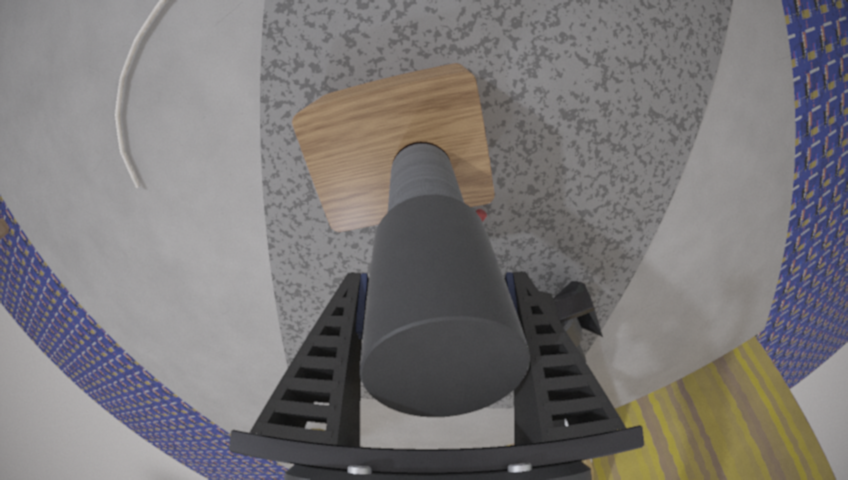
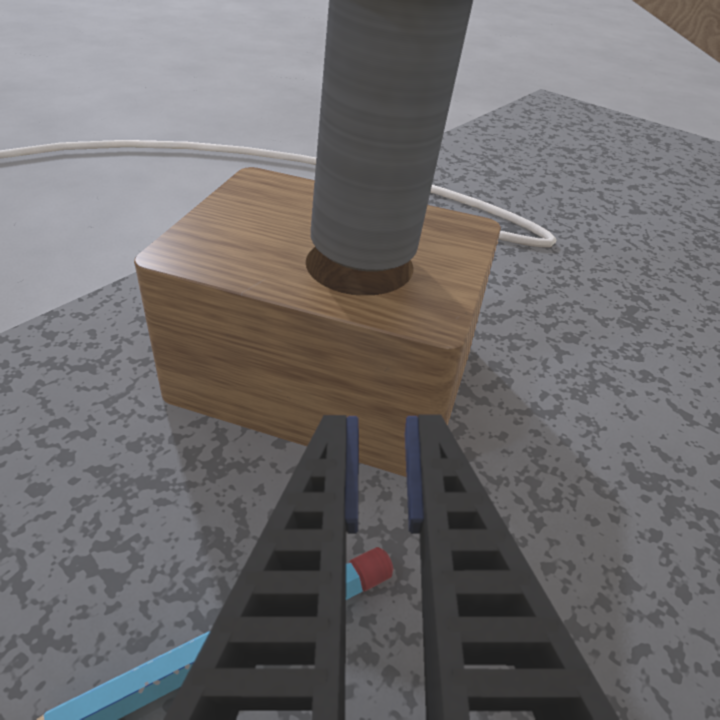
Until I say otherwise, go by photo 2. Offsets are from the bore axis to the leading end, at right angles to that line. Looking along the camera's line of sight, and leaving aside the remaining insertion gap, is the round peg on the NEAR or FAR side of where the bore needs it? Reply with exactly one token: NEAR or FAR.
FAR

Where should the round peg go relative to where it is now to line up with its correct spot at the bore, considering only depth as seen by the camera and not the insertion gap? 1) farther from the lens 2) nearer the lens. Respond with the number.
2

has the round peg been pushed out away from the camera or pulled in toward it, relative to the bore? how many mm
pushed out away from the camera, 1.2 mm

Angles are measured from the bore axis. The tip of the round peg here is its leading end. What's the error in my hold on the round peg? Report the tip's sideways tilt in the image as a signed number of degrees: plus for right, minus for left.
-3°

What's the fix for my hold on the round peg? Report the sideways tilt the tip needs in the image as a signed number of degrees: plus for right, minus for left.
3°

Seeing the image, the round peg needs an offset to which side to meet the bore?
The left

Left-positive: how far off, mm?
-0.6 mm
